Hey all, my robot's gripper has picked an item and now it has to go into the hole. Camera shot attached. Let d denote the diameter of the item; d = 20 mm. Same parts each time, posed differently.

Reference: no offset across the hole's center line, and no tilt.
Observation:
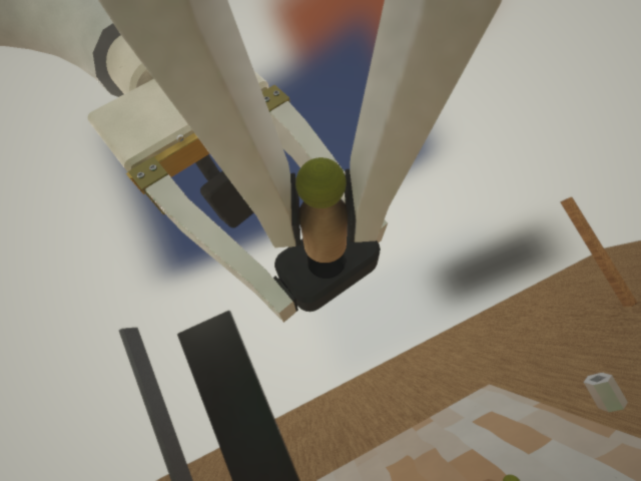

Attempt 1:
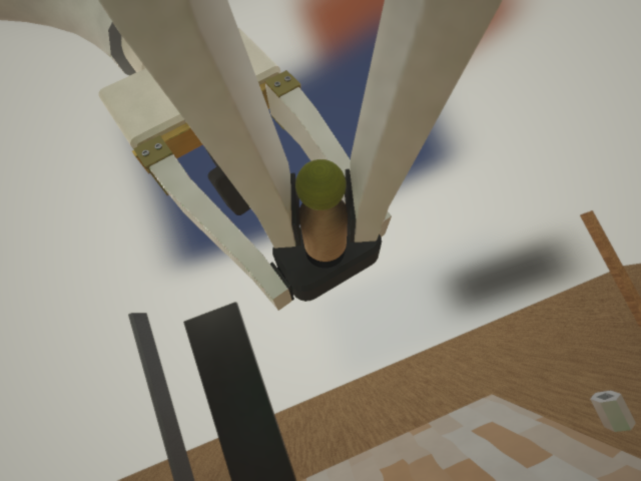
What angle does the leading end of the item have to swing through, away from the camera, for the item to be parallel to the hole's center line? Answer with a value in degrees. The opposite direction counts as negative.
-2

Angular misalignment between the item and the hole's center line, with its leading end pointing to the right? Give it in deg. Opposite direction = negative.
0

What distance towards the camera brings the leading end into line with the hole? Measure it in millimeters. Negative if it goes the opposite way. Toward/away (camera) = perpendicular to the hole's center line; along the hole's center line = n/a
-2.1
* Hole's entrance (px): x=325, y=249

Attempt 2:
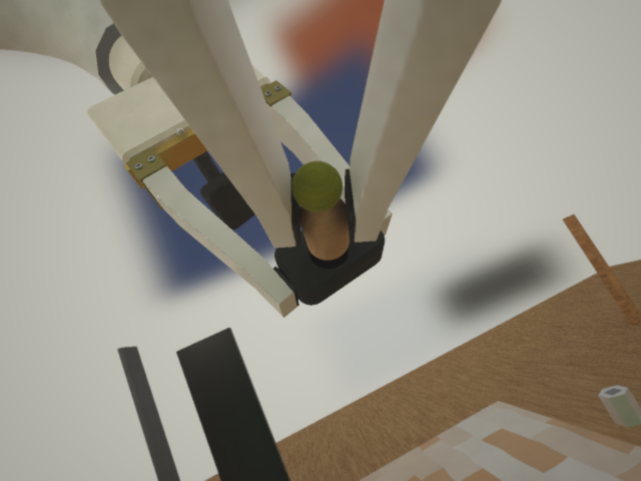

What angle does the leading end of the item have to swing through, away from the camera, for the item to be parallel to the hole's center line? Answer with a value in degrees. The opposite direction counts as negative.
-7

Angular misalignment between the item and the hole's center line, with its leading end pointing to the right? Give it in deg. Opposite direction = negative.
3

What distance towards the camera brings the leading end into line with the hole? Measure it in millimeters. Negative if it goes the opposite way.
-0.1
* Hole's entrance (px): x=328, y=250

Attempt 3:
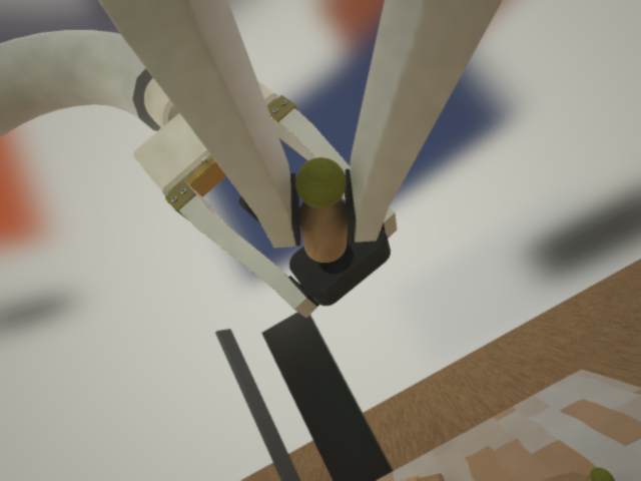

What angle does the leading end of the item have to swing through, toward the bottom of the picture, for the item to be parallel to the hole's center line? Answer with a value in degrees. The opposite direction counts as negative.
-1

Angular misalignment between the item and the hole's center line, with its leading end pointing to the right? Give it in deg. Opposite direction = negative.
-14

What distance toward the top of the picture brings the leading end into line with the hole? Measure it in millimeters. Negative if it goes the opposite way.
4.9
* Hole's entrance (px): x=335, y=256

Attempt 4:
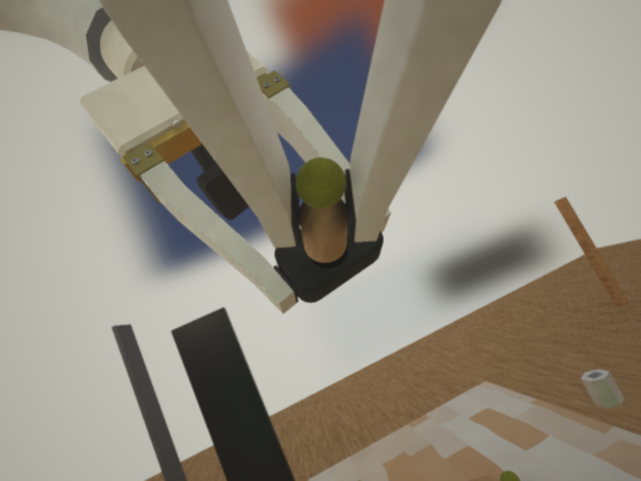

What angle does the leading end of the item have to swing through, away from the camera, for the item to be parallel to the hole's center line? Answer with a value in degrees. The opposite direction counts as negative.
0

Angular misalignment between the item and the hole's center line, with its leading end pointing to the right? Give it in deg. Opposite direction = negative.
1

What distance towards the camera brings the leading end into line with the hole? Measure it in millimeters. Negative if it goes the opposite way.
-2.3
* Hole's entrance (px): x=328, y=249

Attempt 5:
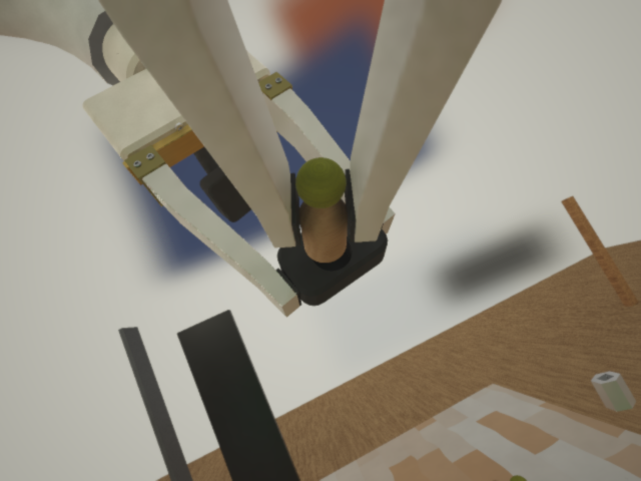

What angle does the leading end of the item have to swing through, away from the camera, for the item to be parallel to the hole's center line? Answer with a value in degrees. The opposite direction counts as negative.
0

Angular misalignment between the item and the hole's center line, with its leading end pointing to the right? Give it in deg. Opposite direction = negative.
0

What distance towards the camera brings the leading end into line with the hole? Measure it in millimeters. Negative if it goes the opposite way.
-0.2
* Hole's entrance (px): x=331, y=252

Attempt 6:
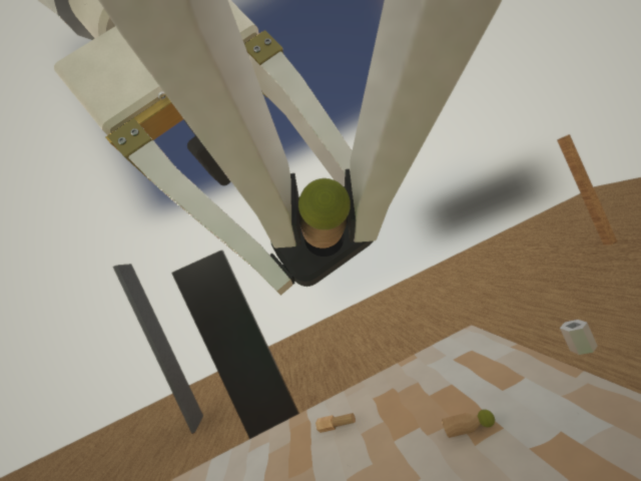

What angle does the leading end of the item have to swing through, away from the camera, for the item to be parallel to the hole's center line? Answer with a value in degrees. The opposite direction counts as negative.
-10

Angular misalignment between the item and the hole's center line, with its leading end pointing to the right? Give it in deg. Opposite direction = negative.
-1

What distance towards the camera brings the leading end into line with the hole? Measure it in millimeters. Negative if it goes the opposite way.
1.6
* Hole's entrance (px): x=324, y=237

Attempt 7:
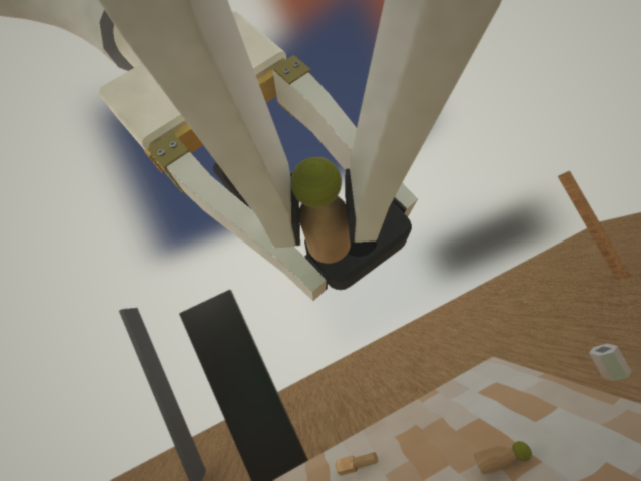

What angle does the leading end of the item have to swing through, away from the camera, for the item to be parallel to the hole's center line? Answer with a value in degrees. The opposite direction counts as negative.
4

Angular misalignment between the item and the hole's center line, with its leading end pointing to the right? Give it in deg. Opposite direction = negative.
5

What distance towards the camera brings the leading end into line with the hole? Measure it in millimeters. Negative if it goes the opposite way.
-9.6
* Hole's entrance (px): x=357, y=238
